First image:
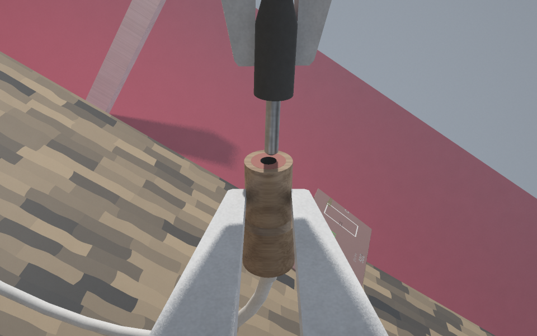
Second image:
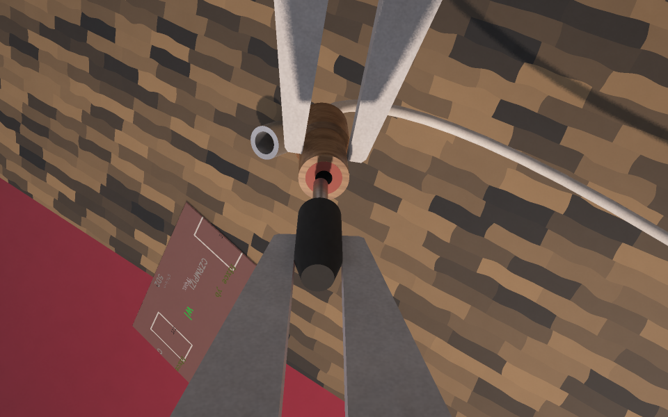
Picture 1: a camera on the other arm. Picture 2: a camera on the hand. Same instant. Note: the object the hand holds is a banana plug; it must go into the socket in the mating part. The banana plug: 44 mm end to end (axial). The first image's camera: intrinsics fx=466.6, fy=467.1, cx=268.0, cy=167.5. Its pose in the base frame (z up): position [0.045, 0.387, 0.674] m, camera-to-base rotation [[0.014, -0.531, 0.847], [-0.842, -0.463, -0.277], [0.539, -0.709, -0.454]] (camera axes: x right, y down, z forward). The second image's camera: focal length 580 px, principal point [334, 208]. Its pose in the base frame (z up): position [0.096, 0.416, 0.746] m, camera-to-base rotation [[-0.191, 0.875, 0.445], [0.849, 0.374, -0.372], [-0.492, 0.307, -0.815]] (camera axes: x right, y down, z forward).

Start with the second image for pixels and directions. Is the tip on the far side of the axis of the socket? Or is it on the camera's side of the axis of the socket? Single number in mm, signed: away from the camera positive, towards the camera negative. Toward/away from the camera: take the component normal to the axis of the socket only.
0.5
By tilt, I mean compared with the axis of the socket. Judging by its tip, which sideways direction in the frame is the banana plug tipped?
Right
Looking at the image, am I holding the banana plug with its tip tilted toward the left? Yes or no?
No
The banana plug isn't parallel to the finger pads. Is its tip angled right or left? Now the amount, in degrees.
0°
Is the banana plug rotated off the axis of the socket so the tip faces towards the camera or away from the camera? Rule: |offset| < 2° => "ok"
ok
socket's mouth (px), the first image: [268, 160]
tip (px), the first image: [271, 153]
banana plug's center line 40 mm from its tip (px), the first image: [276, 9]
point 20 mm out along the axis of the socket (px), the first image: [268, 95]
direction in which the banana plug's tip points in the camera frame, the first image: [-0.03, 0.87, 0.50]
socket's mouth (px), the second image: [323, 178]
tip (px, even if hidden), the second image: [320, 183]
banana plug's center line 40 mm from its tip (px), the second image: [318, 268]
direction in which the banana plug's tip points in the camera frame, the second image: [-0.01, -0.49, 0.87]
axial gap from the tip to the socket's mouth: 2.2 mm
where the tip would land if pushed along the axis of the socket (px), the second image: [320, 179]
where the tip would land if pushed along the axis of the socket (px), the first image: [271, 159]
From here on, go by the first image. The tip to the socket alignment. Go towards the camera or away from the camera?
towards
